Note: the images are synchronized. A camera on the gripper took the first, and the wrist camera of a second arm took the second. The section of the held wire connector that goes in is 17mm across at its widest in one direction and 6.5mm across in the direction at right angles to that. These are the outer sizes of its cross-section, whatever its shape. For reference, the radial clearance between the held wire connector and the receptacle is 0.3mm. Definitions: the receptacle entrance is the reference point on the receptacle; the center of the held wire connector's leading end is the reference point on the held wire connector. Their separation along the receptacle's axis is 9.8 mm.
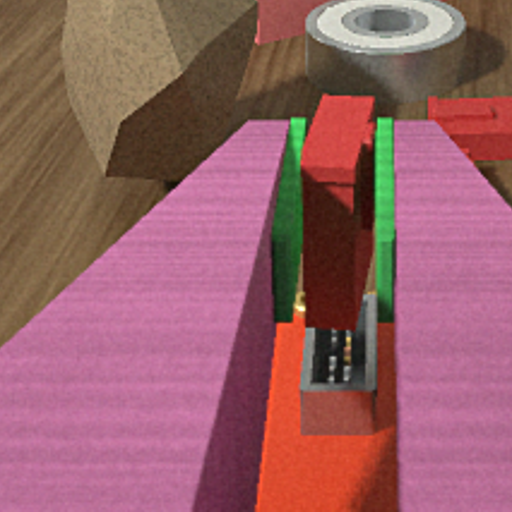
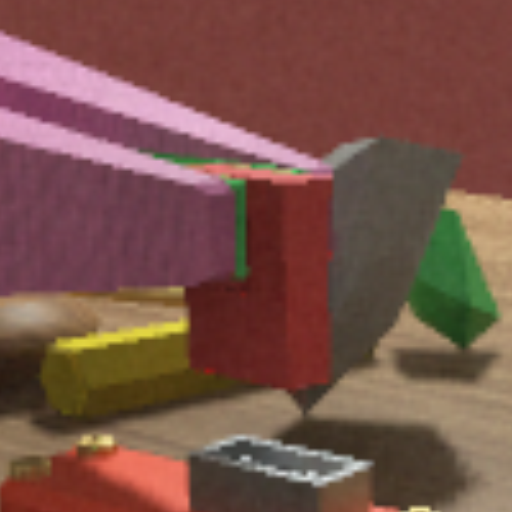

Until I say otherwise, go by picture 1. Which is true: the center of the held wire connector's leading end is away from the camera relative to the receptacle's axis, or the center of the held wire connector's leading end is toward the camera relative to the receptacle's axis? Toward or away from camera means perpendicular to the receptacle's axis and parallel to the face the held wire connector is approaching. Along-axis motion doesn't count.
Toward
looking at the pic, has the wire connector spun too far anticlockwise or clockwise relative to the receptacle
clockwise
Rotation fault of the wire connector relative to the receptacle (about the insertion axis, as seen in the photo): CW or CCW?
CW
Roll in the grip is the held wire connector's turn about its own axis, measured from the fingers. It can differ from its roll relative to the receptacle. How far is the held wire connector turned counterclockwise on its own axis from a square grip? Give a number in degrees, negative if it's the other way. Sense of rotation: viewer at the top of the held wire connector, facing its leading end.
-7
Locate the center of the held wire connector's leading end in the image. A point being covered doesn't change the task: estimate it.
[340, 289]
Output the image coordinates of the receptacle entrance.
[340, 339]
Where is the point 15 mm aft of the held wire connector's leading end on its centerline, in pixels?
[338, 190]
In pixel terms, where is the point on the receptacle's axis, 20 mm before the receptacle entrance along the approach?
[338, 211]
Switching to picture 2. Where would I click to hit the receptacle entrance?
[278, 458]
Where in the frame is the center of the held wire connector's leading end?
[258, 376]
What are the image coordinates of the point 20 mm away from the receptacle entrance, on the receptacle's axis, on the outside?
[275, 294]
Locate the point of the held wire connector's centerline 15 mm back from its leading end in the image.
[254, 249]
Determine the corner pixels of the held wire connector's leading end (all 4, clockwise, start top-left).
[188, 369], [230, 360], [330, 382], [289, 392]
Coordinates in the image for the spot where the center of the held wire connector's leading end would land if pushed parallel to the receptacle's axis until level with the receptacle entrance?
[260, 455]
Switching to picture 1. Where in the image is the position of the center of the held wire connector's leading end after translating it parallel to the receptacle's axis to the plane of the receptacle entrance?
[341, 351]
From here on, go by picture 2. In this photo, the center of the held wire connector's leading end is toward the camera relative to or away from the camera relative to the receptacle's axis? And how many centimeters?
0.15 cm away
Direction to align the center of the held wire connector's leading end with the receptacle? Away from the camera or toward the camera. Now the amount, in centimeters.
0.15 cm toward
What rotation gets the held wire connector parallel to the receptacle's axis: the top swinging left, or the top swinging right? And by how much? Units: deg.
1° right
